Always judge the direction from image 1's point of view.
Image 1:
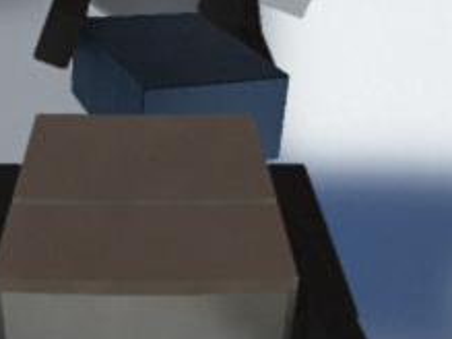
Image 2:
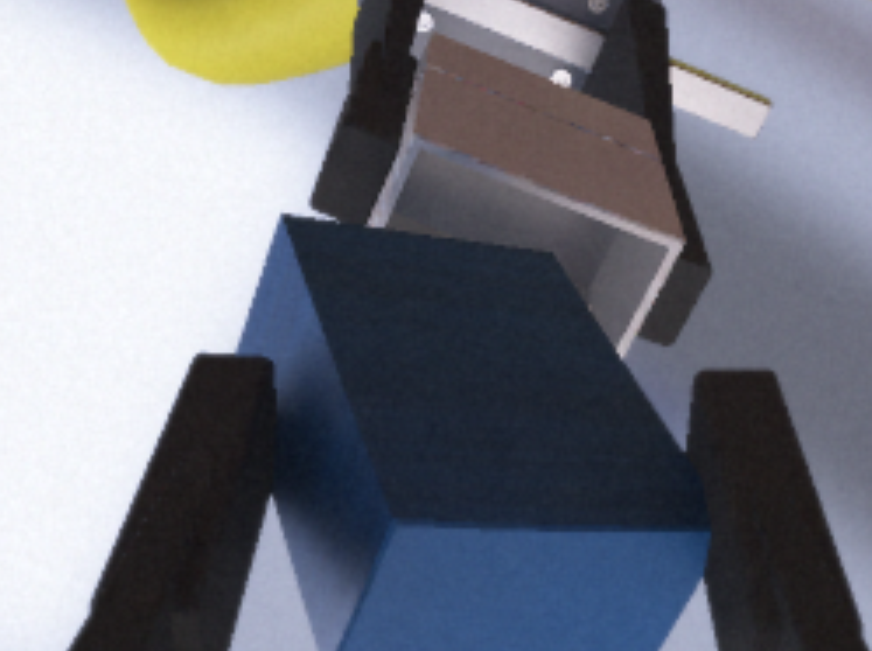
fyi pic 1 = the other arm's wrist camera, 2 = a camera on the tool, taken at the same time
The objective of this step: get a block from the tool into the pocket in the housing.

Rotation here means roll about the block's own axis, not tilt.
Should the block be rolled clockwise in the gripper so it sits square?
Yes
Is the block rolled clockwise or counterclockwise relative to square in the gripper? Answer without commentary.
Counterclockwise
